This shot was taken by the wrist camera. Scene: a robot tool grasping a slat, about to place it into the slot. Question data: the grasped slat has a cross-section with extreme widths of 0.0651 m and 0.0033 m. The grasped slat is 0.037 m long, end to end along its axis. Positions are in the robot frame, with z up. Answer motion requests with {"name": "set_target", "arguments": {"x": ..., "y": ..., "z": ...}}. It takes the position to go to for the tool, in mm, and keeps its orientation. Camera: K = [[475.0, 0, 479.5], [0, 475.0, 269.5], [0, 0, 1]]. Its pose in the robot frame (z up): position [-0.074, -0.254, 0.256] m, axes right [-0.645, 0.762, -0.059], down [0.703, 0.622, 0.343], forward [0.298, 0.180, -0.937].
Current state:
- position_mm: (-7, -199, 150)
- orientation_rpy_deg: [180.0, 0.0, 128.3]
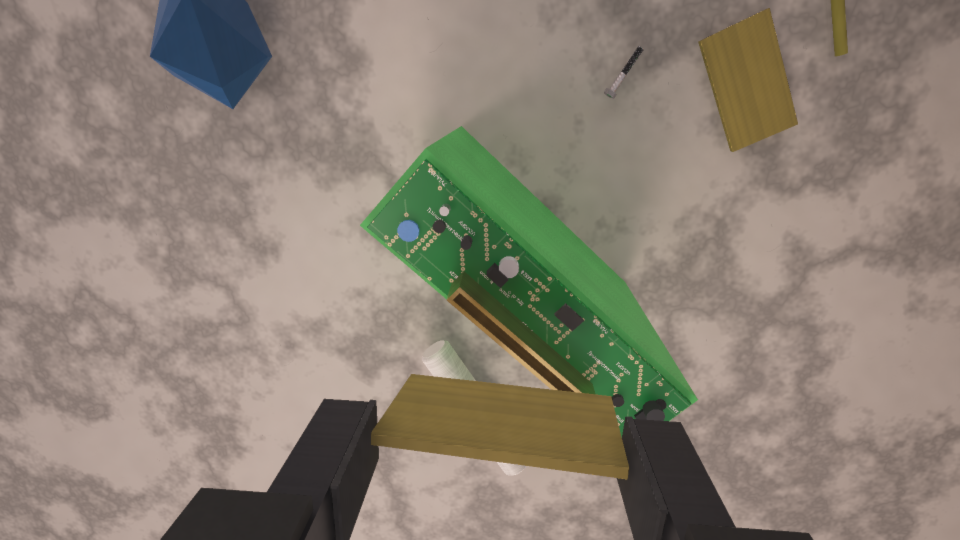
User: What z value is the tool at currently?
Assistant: 150
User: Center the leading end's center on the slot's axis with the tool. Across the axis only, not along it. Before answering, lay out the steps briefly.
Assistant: Now at (-7, -199, 150)
Move by (-7, 2, 0)
x: -7 - 7 = -14
y: -199 + 2 = -197
z: 150 + 0 = 150
Final answer: {"name": "set_target", "arguments": {"x": -14, "y": -197, "z": 150}}
